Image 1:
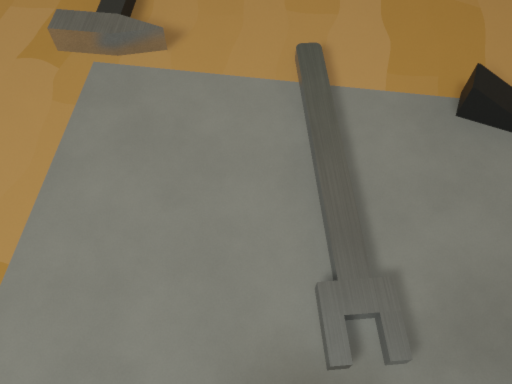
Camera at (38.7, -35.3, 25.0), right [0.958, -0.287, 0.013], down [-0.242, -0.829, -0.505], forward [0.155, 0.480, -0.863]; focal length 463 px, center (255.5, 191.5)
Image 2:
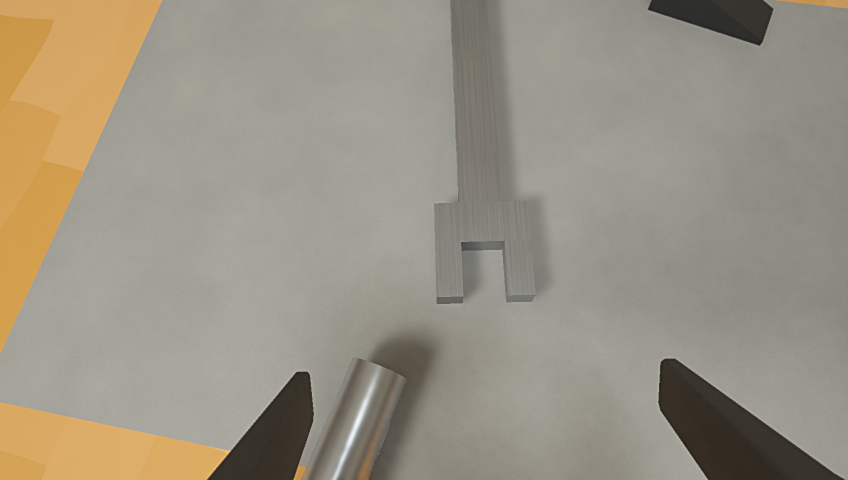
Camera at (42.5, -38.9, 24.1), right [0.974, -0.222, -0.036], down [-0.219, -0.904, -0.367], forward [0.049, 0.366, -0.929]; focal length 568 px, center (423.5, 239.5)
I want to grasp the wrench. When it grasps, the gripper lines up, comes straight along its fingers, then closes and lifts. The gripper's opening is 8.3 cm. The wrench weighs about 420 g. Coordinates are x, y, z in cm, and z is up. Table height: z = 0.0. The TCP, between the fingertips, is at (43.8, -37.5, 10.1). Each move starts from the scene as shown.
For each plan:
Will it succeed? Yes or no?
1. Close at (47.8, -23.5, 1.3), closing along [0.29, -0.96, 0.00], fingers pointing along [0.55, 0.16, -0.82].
No
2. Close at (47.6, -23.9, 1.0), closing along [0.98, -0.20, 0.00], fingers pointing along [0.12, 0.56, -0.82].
Yes
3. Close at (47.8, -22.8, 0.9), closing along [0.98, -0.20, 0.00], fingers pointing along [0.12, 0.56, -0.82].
Yes
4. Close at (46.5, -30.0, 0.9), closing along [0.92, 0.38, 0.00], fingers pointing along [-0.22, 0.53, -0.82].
No
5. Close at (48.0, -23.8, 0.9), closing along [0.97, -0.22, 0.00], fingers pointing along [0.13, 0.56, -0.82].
Yes
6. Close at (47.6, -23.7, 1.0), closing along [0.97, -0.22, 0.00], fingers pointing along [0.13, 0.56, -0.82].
Yes
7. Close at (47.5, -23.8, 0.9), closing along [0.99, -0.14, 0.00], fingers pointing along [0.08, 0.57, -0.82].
Yes
